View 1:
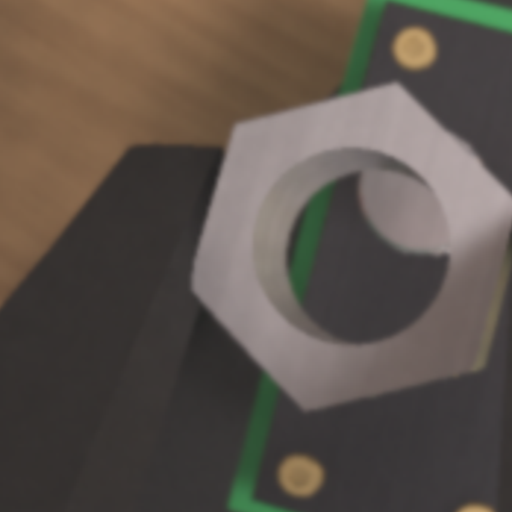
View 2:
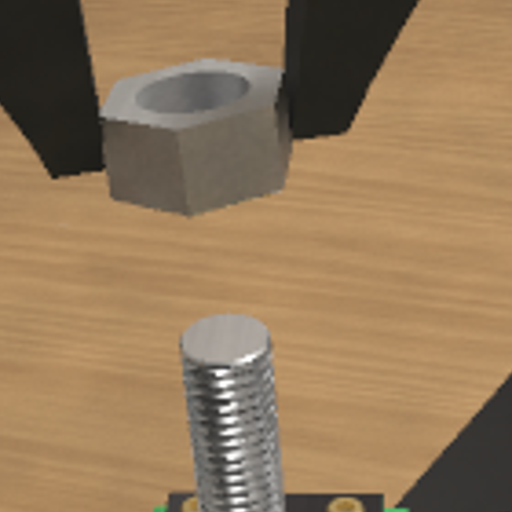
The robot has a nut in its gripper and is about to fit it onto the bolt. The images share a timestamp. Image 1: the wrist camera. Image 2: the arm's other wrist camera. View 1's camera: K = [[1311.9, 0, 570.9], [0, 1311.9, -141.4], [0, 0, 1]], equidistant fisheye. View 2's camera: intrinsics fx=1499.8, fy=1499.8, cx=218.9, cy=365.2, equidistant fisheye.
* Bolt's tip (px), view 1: [421, 190]
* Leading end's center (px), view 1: [373, 257]
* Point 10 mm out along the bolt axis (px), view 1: [410, 185]
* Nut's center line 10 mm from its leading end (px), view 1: [350, 246]
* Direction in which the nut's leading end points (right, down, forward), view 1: [0.00, 0.37, 0.93]
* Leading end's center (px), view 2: [203, 176]
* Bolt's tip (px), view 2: [224, 337]
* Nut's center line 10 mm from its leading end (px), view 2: [192, 93]
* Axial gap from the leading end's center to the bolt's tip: 26 mm
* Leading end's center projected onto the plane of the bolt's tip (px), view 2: [223, 365]
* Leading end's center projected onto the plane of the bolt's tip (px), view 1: [410, 255]
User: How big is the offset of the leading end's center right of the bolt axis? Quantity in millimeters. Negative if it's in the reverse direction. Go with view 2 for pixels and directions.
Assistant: -1
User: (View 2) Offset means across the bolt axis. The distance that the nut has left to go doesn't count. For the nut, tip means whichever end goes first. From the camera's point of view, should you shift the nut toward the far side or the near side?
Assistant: The far side
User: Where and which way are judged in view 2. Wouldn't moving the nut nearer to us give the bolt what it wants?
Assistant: No
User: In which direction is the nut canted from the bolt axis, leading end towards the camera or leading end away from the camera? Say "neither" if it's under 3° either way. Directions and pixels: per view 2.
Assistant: Towards
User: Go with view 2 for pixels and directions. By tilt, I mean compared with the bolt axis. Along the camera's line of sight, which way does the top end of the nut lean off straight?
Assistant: Away from the camera
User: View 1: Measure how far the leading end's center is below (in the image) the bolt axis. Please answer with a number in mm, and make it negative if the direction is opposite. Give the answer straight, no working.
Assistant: 6
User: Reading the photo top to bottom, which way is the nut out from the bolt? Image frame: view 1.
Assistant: Toward the bottom
